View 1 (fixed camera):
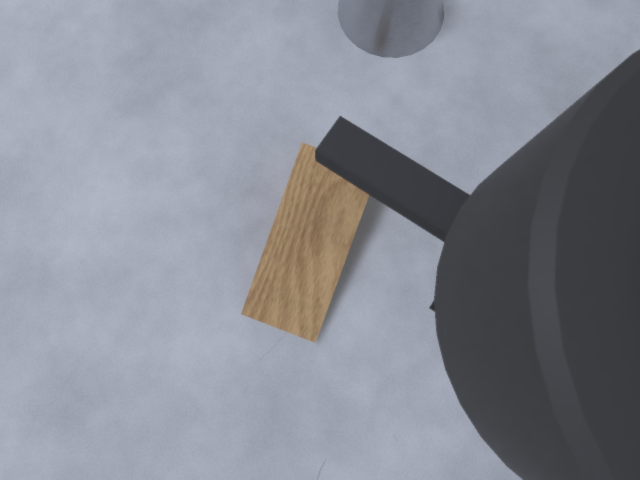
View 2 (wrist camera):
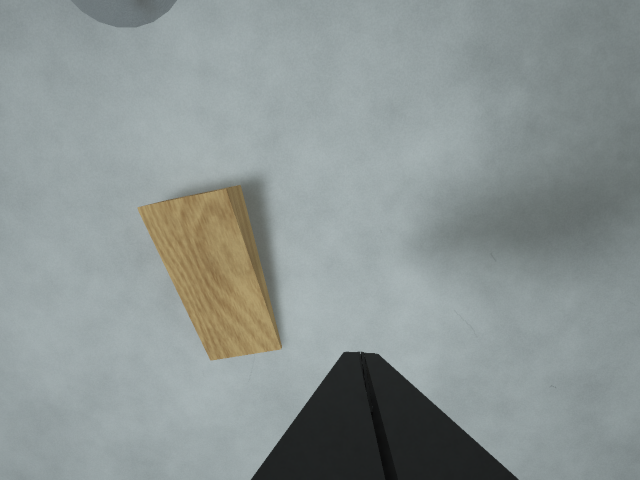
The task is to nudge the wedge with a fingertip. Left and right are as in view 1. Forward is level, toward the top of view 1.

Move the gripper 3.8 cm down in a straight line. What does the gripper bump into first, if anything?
Nothing
